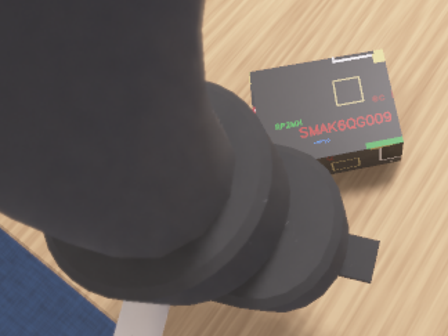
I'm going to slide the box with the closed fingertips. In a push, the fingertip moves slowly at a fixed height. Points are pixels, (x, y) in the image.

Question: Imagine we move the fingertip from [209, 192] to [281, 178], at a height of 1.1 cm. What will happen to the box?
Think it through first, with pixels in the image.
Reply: In the image, it goes mostly right.
The center of mass is at [326, 117]. Projected to the push's height, it's at [328, 122].
The push's line passes below the center of mass.
Pushing right, below the center of mass, turns it counterclockwise.
Answer: It slides, and turns counterclockwise by about 10° (seen from above).
